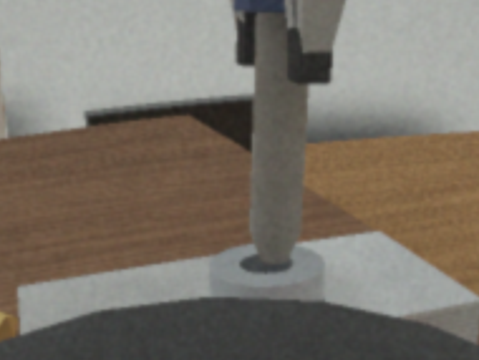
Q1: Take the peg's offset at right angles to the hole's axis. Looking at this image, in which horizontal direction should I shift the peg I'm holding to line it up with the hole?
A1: To the left.
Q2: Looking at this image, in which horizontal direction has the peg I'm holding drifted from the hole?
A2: To the right.
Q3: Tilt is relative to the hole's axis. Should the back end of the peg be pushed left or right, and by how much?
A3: Left, 4°
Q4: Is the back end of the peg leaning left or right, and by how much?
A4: Right, 4°
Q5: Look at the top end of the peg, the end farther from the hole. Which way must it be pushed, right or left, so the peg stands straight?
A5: Left
